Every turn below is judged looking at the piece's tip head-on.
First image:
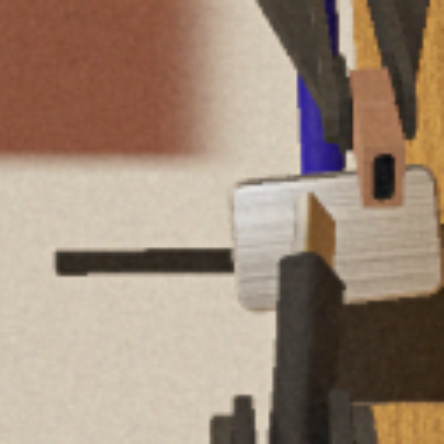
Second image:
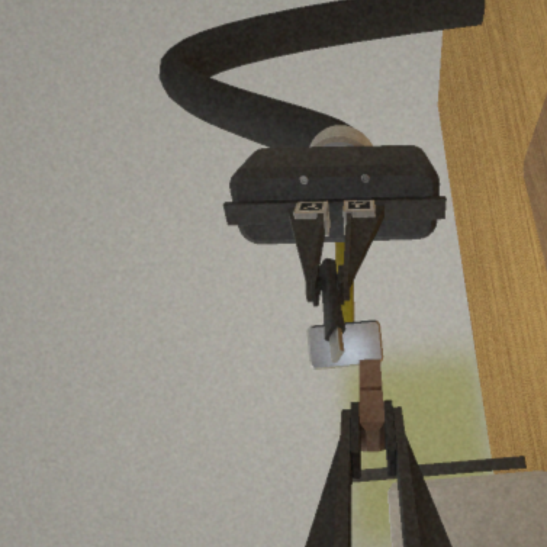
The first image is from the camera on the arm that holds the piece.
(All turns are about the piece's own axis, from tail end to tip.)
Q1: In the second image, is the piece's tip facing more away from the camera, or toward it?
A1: Toward
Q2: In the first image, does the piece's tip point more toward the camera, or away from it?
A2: Away
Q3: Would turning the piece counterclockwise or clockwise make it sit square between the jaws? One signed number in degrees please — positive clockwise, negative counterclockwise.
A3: -28
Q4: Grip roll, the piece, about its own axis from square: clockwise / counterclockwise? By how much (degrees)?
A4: Clockwise, 28 deg
